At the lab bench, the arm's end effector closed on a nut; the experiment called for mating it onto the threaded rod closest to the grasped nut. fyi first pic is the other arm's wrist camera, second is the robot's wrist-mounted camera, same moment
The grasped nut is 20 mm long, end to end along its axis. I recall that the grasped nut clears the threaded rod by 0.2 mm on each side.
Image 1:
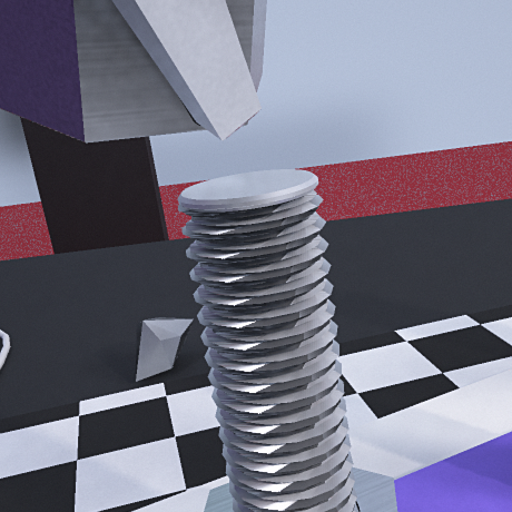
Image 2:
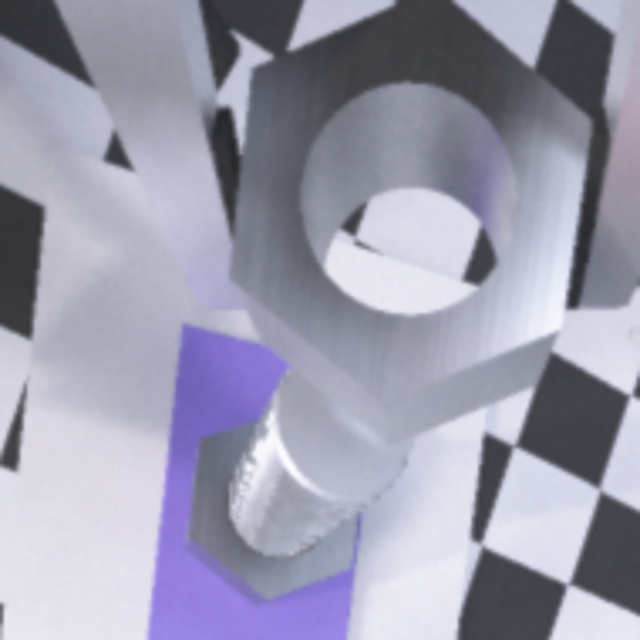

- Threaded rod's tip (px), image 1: (247,183)
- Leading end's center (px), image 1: (128,86)
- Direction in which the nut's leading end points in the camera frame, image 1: [-0.08, 0.81, 0.58]
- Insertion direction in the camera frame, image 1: [0.13, 0.93, 0.34]
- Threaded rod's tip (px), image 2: (345,426)
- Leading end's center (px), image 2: (411,282)
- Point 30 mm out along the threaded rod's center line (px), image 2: (404,357)
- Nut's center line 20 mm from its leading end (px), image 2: (408,202)
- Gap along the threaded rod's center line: 18 mm
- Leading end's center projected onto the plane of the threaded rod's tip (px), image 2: (376,333)
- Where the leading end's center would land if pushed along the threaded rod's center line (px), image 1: (150,200)
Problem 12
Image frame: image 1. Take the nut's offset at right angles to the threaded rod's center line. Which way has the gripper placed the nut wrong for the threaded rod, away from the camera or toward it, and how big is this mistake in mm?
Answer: Toward the camera, 2 mm.
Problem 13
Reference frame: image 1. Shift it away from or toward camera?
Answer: Away
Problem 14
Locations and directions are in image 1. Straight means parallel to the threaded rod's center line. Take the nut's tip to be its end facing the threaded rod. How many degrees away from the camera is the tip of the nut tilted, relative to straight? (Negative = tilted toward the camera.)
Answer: 17°
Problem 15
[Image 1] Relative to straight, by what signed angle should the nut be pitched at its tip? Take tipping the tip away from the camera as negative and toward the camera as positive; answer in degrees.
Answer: +17°
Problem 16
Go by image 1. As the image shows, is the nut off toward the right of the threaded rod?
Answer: No
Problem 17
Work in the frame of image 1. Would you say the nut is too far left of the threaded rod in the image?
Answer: Yes
